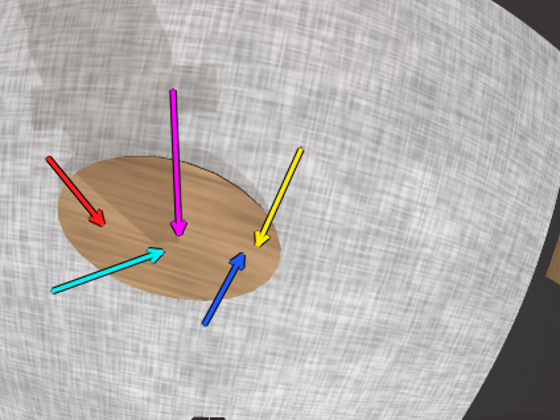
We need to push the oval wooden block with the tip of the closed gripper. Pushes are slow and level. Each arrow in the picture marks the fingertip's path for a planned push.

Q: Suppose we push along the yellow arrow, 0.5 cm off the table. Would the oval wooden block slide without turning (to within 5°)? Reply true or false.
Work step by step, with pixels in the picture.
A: The push goes from [300, 149] to [258, 244].
In the picture, it goes mostly down.
The center of mass is at [166, 228].
The push's line passes right of the center of mass.
Pushing down, right of the center of mass, turns it clockwise.
Answer: false
